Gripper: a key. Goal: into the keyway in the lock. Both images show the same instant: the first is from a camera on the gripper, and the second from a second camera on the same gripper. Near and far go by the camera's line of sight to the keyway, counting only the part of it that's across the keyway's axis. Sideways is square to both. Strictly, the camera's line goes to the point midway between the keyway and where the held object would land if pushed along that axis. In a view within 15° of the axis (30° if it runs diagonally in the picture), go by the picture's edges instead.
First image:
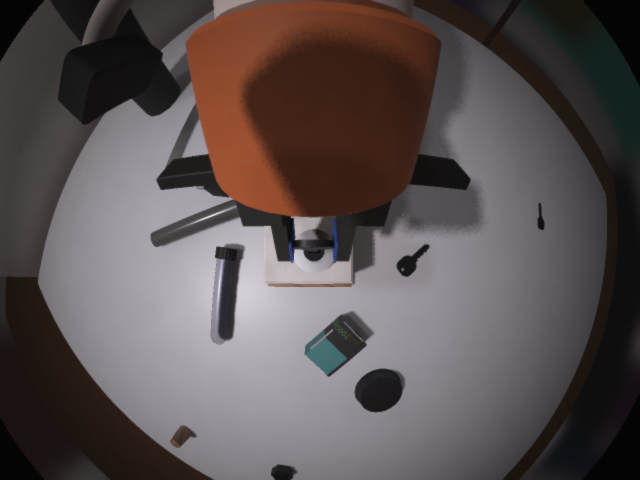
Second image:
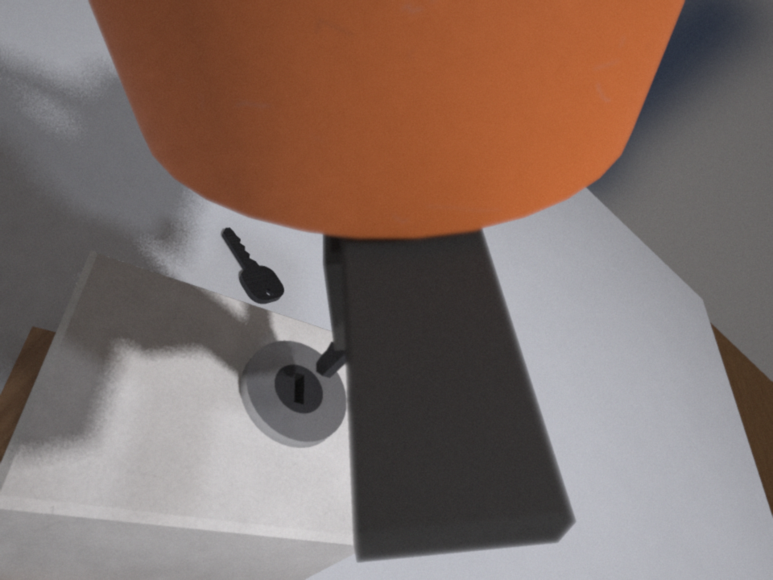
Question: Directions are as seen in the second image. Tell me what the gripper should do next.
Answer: It's lined up and straight, so guide it straight in.
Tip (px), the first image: (314, 249)
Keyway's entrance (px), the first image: (314, 250)
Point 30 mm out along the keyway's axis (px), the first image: (314, 247)
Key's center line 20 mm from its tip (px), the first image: (313, 247)
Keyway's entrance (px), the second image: (299, 388)
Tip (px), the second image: (319, 368)
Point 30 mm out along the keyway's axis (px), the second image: (361, 327)
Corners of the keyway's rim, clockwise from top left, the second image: (294, 372), (304, 375), (303, 404), (293, 402)
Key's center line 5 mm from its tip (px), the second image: (329, 358)
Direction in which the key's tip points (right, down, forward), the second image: [-0.57, 0.57, 0.59]
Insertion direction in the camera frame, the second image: [-0.58, 0.58, 0.58]
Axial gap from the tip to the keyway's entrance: 11 mm
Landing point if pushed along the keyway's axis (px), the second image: (299, 388)
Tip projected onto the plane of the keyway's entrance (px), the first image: (314, 250)
